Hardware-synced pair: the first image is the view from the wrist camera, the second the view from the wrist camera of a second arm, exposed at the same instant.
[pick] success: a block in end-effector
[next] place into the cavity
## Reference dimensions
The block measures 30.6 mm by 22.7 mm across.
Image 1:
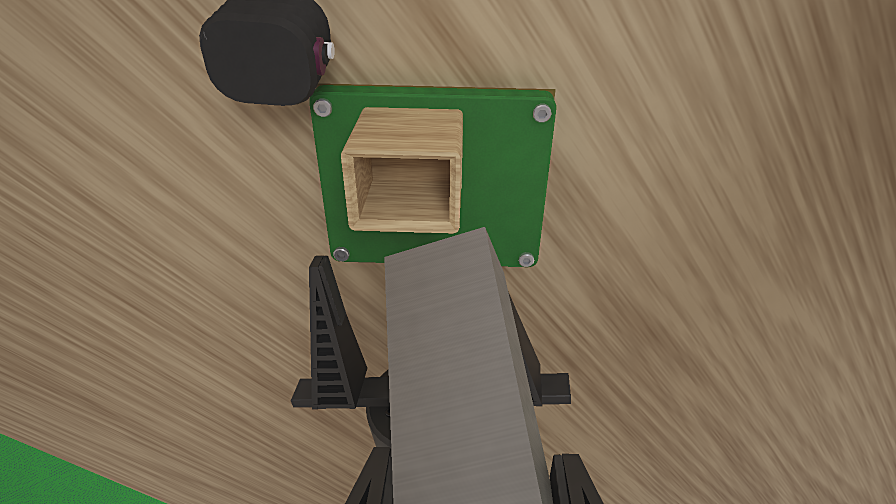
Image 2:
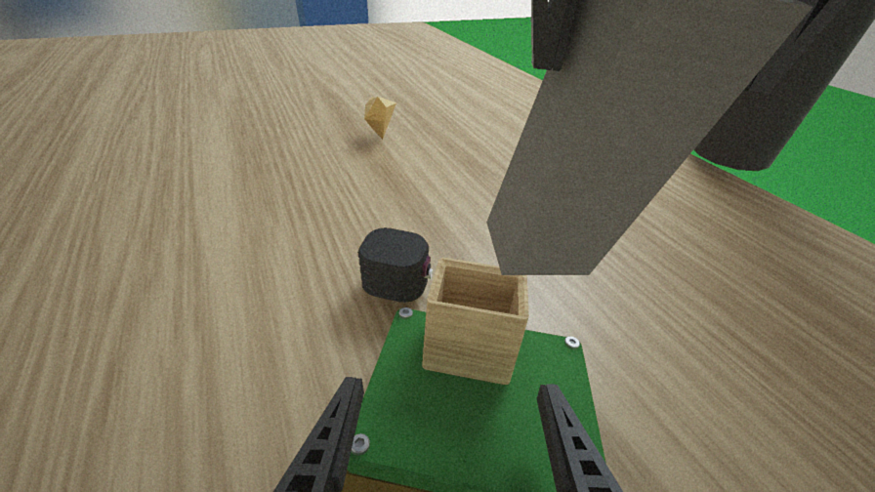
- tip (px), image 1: (446, 265)
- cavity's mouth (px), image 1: (402, 193)
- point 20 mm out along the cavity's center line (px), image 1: (394, 224)
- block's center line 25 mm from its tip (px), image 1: (455, 335)
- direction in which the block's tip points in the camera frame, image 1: [-0.11, -0.75, 0.66]
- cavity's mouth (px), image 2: (480, 285)
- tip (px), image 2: (536, 247)
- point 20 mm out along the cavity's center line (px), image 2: (487, 244)
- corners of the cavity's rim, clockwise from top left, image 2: (446, 262), (518, 274), (519, 312), (436, 297)
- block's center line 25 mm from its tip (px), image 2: (568, 192)
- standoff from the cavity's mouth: 27 mm
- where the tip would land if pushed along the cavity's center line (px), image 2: (520, 307)
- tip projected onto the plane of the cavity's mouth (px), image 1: (450, 218)
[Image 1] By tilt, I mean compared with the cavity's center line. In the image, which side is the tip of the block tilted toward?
Left
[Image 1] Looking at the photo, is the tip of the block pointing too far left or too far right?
It's pointing too far left.
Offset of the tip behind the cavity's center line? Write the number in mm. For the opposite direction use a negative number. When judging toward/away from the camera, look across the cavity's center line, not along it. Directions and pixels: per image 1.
7
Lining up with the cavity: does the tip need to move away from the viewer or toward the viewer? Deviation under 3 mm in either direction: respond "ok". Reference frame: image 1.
toward
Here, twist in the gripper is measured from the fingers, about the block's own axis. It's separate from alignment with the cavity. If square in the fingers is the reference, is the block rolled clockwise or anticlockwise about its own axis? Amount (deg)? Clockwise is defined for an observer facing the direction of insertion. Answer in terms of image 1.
18.0 deg anticlockwise
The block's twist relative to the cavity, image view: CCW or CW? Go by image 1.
CCW
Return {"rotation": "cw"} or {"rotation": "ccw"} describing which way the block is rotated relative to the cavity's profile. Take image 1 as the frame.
{"rotation": "ccw"}
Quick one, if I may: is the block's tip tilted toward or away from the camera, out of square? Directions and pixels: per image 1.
Toward
